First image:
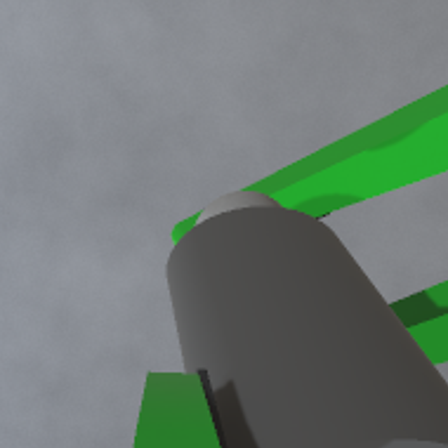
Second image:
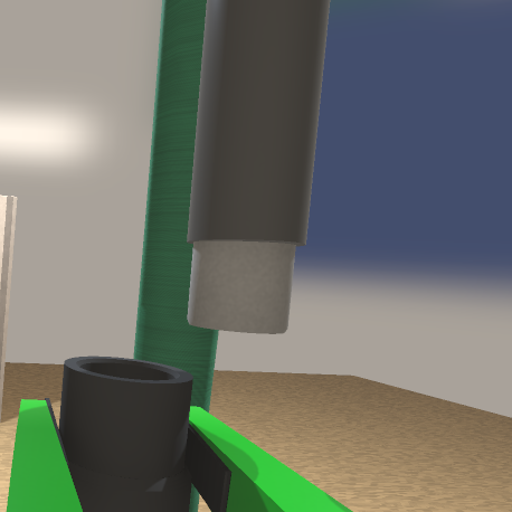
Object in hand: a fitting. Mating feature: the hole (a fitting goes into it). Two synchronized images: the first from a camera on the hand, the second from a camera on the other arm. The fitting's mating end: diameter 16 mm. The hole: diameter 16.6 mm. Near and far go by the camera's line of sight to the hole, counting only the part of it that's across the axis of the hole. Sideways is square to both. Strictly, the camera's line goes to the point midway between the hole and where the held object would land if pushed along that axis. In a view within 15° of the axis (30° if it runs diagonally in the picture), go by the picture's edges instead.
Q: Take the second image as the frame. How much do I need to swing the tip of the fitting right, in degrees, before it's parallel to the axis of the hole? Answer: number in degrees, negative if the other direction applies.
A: -1
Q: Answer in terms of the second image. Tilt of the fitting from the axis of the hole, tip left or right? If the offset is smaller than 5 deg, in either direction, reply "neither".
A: neither
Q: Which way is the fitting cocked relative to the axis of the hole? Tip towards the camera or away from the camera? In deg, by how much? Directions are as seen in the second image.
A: 0 deg
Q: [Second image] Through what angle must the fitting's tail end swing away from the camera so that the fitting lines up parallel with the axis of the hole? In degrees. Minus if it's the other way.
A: 0
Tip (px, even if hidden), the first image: (243, 238)
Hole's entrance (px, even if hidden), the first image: (264, 325)
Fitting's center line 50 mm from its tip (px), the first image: (298, 360)
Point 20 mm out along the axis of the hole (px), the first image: (284, 370)
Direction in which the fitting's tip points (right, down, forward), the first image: [0.00, -0.23, 0.97]
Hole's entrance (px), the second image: (126, 368)
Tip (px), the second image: (235, 327)
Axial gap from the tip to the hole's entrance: 8.7 mm
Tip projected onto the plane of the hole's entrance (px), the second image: (230, 376)
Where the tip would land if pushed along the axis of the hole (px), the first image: (236, 224)
